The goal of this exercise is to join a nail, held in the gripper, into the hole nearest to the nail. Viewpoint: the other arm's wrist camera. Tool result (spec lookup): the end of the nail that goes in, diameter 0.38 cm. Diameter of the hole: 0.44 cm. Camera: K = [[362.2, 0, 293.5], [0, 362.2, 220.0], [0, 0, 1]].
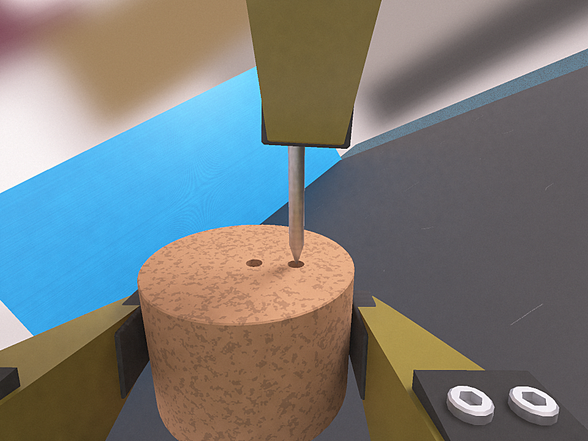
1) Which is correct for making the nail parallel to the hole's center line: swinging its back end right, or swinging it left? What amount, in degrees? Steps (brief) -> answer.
Tip at (296, 263)
20 mm back along its center line: (296, 190)
If it were straight, that would be at (296, 188)
The difference has a component of 0.4 px left
At about 4.21 px/mm, that's 0.4 / 4.21 = 0.1 mm
Its back end leans asin(0.1 / 20) = 0° that way
=> 0°
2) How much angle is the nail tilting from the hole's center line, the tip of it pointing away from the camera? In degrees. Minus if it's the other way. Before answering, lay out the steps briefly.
If it were straight, the nail would be seen about 63° from end-on
It's seen about 58° from end-on
Its back end leans 63 - 58 = 5° toward the camera, so its tip points away from the camera
=> 5
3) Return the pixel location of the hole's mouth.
(295, 264)
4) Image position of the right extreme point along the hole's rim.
(304, 264)
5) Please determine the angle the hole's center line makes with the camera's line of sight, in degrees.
63°
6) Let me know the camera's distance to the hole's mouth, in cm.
9.4 cm
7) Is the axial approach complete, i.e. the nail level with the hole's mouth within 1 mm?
Yes
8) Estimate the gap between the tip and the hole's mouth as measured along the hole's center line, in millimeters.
0.2 mm
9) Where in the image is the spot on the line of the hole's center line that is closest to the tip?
(295, 263)
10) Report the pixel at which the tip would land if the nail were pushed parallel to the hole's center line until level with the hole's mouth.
(296, 264)
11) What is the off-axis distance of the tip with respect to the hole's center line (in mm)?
0.2 mm
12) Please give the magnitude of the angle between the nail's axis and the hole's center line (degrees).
5°
